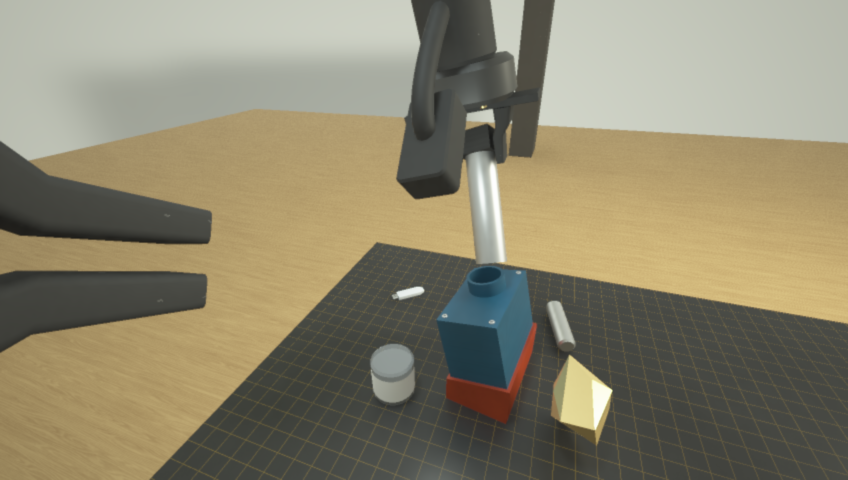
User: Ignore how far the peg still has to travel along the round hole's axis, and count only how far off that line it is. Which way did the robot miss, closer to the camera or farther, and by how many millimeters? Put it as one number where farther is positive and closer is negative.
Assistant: -4.4 mm
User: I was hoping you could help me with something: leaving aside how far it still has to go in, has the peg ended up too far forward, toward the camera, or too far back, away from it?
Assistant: forward
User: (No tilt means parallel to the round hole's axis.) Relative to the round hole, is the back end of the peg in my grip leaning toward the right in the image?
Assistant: Yes
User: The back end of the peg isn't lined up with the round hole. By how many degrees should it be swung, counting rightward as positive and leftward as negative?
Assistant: -3.8°
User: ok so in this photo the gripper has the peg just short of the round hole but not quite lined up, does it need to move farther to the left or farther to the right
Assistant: farther to the left
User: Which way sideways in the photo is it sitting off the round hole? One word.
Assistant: right
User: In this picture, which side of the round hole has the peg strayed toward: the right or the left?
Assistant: It has strayed toward the right.
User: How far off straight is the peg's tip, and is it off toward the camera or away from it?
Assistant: 27.1°, toward the camera
